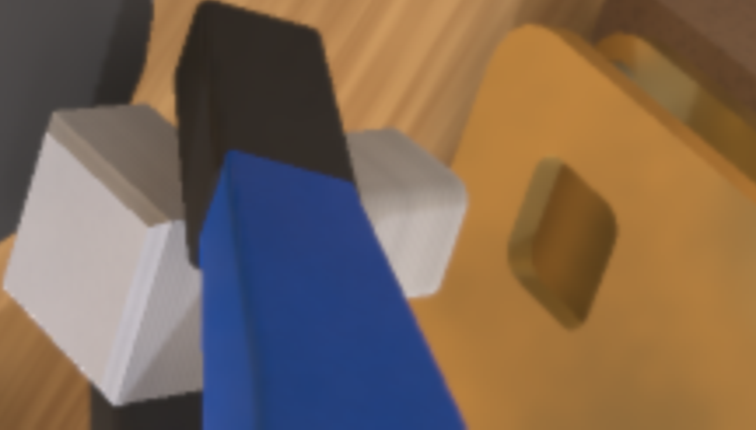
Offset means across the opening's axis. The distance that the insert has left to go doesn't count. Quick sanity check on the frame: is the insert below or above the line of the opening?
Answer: Above
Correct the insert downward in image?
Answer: Yes
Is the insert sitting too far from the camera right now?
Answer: No
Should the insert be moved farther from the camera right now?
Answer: Yes
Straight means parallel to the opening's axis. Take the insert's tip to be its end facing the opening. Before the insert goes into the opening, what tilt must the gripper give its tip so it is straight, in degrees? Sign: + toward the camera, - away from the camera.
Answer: +9°
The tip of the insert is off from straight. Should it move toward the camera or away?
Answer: toward
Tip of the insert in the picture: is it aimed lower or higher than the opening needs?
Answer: higher
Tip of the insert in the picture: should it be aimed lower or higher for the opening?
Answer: lower
